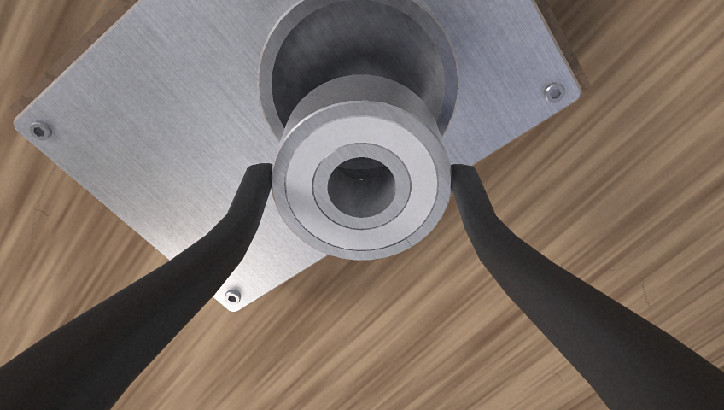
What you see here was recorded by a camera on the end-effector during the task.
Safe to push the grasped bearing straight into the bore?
Not yet. Move the grasped bearing 1 mm to the left and 13 mm nearer to the camera. Then guide it straight in.

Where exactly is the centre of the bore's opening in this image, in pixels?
[358, 92]

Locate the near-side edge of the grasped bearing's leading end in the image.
[362, 74]

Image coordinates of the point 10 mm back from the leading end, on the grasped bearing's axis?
[361, 175]

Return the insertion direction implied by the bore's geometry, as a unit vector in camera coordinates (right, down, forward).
[-0.01, -0.51, 0.86]

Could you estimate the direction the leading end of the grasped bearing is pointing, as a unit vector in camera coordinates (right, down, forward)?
[-0.01, -0.51, 0.86]

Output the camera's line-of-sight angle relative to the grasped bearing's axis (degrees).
25

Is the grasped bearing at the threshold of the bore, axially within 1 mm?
Yes

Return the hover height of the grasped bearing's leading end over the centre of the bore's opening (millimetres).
0

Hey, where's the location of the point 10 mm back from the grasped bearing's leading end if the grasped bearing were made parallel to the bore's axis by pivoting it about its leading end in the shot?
[361, 175]

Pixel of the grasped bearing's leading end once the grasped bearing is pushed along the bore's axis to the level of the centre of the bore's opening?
[361, 152]
